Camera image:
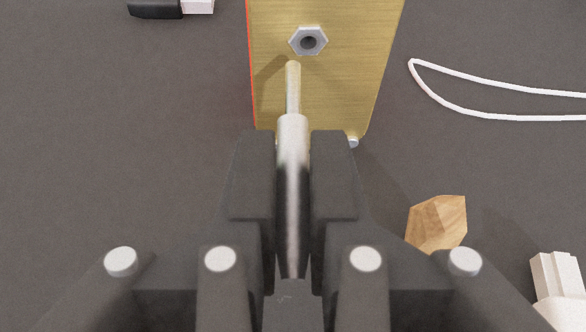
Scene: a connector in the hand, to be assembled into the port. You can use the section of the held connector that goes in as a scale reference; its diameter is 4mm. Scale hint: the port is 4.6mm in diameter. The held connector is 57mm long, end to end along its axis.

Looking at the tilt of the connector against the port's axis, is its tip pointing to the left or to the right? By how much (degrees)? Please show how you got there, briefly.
Tip at (293, 63)
50 mm back along its center line: (293, 247)
If it were straight, that would be at (311, 235)
The difference has a component of 21.8 px to the left
At about 4.68 px/mm, that's 21.8 / 4.68 = 4.7 mm
Its rear end leans asin(4.7 / 50) = 5° that way, so its tip points to the right
Answer: Right, 5°
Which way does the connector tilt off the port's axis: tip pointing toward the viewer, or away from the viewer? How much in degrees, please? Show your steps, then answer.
If it were straight, the connector would be seen about 44° from end-on
It's seen about 52° from end-on
Its rear end leans 52 - 44 = 8° away from the viewer, so its tip points toward the viewer
Answer: Toward, 8°
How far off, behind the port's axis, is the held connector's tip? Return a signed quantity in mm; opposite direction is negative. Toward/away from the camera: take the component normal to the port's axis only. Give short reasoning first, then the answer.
Tip at (293, 63), port at (308, 42)
Gap along the axis ≈ 3.1 mm
Pushed straight in, it lands at (292, 55)
Its miss has a component of 10.2 px away from the viewer
Scale that way ≈ 2.86 px/mm
Offset = 10.2 / 2.86 = 3.6 mm
Answer: 3.6
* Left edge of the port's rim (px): (299, 43)
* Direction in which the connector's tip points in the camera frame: [0.00, -0.91, 0.41]
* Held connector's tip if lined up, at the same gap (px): (309, 50)
